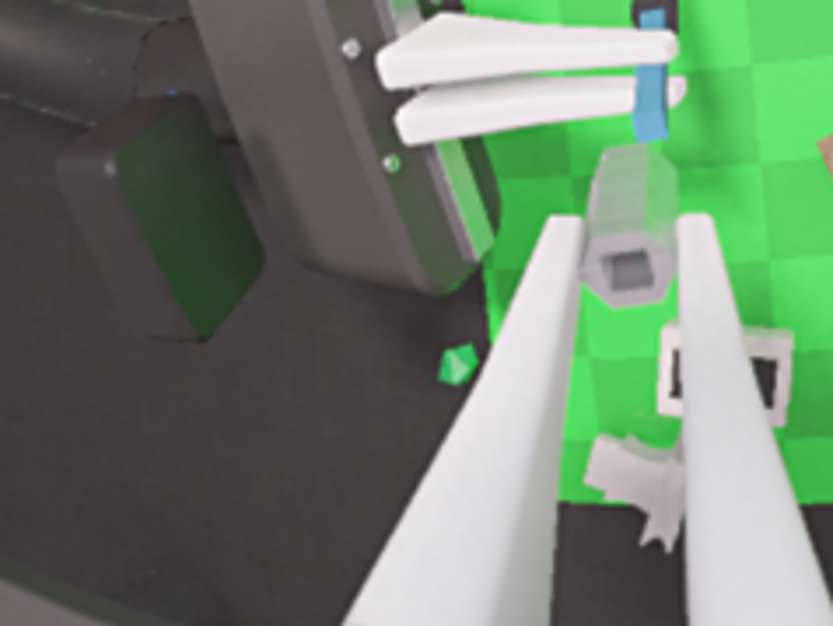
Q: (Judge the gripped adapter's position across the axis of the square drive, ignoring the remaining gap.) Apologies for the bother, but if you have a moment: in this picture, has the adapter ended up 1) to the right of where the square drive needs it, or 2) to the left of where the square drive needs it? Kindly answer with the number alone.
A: 2
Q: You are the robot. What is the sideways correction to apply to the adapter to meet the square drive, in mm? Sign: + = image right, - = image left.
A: +2.2 mm
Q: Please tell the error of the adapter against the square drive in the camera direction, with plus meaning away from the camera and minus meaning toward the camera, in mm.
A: -5.3 mm
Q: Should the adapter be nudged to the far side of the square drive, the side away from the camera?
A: Yes
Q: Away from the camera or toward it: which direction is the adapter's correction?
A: Away from the camera.
